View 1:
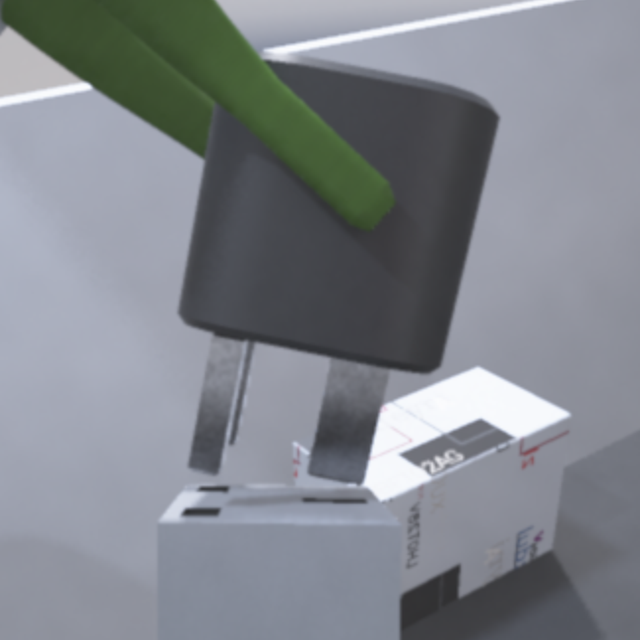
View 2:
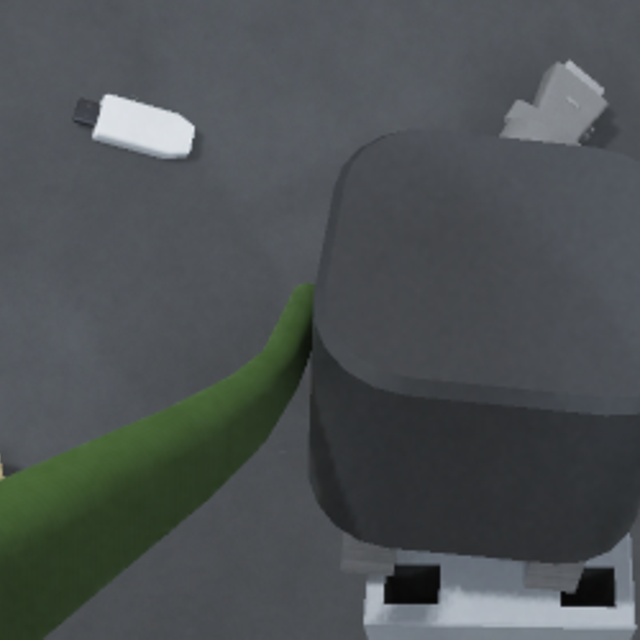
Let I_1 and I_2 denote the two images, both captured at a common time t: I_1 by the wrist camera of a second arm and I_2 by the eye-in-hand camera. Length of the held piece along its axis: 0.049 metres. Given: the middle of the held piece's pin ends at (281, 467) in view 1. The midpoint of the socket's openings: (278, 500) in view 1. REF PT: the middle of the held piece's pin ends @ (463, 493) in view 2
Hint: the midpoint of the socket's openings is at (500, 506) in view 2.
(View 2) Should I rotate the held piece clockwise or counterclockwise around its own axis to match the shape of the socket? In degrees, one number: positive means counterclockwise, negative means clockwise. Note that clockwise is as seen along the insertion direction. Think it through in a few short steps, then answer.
Across its leading end, its midline runs from (352, 482) to (572, 503)
Matched to the socket, that would run from (352, 486) to (572, 499)
So it's rolled about 2° clockwise
=> +2
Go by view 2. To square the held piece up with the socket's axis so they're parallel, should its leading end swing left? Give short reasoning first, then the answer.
Leading end at (463, 493)
30 mm back along its center line: (491, 358)
If it were straight, that would be at (462, 405)
The difference has a component of 27.5 px right
At about 9.12 px/mm, that's 27.5 / 9.12 = 3.0 mm
Its back end leans asin(3.0 / 30) = 6° that way, so its leading end points left
=> No
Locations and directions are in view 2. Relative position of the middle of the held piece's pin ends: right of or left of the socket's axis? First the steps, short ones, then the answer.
Leading end at (463, 493), socket at (500, 506)
Gap along the axis ≈ 3.9 mm
Pushed straight in, it lands at (463, 502)
Its miss has a component of 37.5 px left
Scale that way ≈ 7.66 px/mm
Offset = 37.5 / 7.66 = 4.9 mm
=> Left
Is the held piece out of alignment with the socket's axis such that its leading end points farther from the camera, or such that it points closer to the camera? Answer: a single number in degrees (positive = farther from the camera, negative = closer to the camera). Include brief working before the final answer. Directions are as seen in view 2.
If it were straight, the held piece would be seen about 17° from end-on
It's seen about 28° from end-on
Its back end leans 28 - 17 = 11° farther from the camera, so its leading end points closer to the camera
=> -11
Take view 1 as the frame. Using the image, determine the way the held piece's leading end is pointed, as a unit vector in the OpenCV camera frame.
[-0.19, 0.96, 0.19]
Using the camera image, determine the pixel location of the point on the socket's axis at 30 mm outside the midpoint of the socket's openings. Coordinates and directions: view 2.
(506, 423)
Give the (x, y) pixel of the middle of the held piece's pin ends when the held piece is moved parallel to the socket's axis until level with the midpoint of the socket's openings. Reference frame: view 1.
(281, 495)
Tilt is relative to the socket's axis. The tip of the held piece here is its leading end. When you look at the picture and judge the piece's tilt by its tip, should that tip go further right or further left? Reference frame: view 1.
The tip should go further right.
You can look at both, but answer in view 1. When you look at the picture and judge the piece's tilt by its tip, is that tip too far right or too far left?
The tip is too far left.
